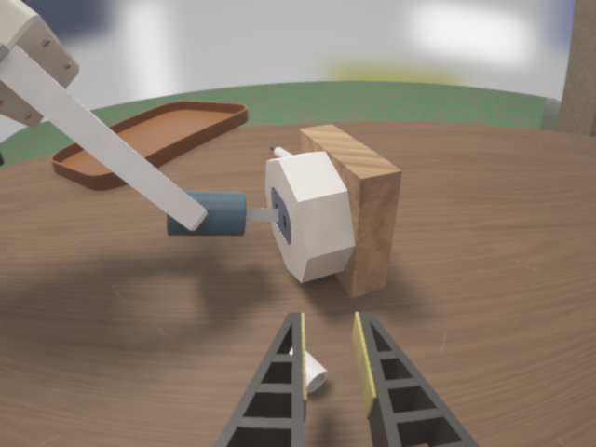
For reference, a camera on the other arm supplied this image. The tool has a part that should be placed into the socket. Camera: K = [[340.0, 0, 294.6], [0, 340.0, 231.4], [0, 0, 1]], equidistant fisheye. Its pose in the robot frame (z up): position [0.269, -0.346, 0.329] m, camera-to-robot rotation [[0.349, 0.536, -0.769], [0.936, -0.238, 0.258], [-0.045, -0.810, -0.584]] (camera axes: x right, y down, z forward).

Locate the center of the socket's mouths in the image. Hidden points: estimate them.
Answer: (280, 215)

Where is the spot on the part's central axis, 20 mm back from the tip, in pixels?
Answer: (237, 213)

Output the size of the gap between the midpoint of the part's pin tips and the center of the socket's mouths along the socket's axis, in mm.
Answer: 1.8

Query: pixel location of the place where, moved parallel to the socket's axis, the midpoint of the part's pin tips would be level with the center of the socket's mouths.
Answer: (279, 213)

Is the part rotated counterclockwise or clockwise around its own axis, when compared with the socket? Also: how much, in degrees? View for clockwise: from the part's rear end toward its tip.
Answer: 28° counterclockwise

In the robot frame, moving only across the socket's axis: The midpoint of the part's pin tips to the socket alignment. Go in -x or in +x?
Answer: +x

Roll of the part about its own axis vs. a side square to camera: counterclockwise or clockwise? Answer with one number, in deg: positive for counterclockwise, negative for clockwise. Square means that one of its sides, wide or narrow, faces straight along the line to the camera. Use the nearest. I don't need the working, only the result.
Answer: -2

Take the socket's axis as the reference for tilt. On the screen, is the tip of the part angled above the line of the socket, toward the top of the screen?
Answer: No

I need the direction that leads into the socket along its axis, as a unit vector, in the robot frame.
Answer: [0.00, 1.00, 0.00]

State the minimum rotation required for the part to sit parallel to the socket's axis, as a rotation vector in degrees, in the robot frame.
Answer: [12, 0, 7]
